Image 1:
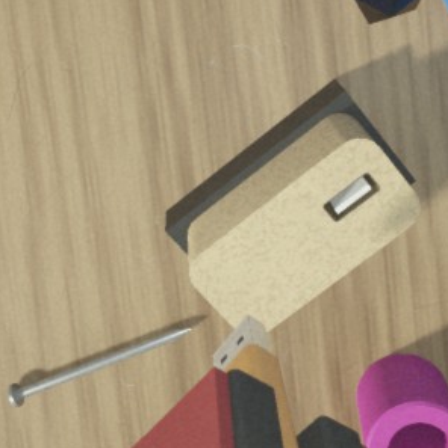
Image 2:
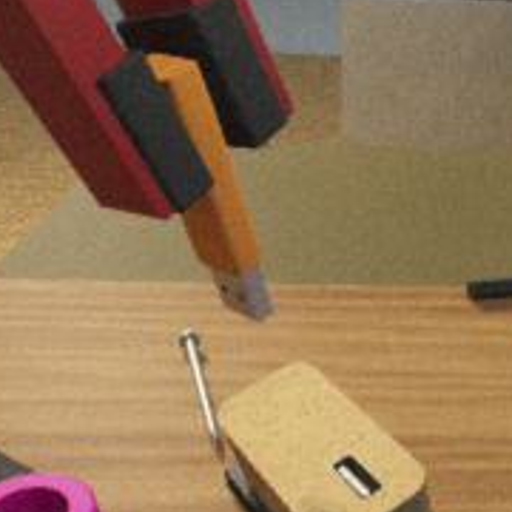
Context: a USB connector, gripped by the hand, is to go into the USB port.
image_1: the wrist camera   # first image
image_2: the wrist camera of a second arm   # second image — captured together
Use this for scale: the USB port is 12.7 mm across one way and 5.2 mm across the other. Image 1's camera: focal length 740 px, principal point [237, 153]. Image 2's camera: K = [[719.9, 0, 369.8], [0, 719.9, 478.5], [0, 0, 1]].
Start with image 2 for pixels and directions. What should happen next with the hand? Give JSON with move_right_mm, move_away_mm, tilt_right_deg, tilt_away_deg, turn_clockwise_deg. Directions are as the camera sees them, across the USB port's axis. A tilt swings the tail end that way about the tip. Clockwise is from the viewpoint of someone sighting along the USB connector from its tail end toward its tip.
{"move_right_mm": 10.0, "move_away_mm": -33.5, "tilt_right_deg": 0, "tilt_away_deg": 0, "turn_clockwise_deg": 13}
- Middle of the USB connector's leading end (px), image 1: [238, 339]
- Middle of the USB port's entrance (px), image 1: [351, 197]
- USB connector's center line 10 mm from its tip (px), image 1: [242, 368]
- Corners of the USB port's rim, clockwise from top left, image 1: [322, 206], [367, 172], [380, 188], [336, 222]
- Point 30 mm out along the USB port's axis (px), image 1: [386, 255]
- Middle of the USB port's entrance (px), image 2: [356, 476]
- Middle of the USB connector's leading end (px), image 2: [249, 309]
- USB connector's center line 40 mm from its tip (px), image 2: [178, 119]
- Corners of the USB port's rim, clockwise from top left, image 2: [329, 465], [350, 453], [384, 486], [363, 500]
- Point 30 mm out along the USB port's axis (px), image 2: [323, 367]
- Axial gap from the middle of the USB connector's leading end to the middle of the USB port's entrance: 23.9 mm
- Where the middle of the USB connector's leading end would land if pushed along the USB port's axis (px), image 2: [279, 391]
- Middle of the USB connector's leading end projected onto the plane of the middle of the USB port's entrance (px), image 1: [230, 283]
